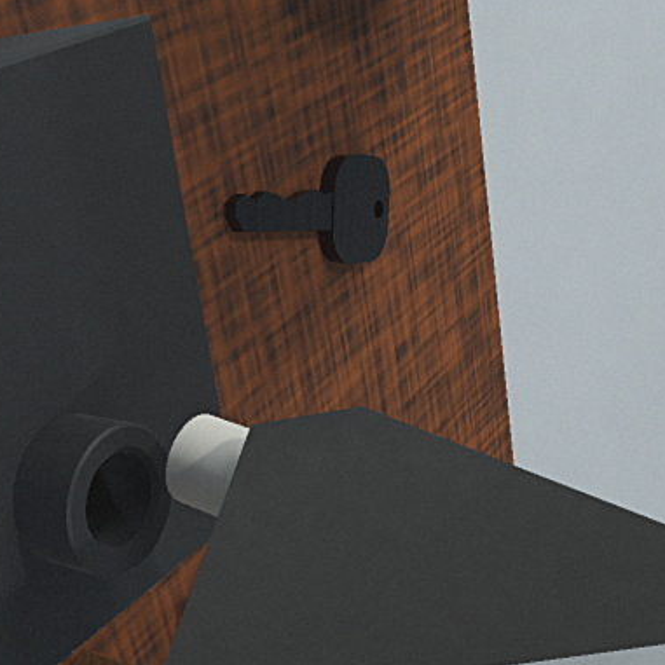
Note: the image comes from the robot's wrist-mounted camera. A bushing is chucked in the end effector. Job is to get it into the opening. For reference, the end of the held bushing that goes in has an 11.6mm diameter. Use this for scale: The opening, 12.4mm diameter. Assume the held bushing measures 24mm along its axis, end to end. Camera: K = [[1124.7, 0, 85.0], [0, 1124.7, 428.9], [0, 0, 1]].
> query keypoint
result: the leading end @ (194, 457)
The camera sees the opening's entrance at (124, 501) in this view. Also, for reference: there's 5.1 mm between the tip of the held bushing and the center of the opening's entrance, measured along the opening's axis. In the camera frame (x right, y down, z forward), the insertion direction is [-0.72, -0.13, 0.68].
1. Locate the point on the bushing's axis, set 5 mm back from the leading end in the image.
(226, 470)
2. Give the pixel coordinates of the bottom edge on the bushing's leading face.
(179, 500)
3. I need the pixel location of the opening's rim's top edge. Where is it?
(134, 453)
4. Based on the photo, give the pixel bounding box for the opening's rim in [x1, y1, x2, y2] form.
[90, 452, 155, 549]
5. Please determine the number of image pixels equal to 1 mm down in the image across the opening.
8.0
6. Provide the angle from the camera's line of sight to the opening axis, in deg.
50°
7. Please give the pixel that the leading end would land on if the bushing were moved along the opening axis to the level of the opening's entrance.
(163, 452)
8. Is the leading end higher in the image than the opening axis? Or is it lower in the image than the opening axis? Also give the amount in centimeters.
higher, 0.72 cm
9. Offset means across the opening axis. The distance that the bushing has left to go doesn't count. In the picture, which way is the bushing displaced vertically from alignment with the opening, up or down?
Up
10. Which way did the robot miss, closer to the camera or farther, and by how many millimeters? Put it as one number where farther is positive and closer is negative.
+5.8 mm
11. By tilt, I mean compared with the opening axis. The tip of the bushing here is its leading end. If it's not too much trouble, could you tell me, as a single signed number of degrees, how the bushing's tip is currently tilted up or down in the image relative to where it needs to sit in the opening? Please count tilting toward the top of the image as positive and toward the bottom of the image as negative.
+9°
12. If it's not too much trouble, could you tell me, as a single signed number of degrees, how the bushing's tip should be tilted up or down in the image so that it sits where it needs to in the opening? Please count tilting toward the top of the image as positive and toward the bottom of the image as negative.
-9°
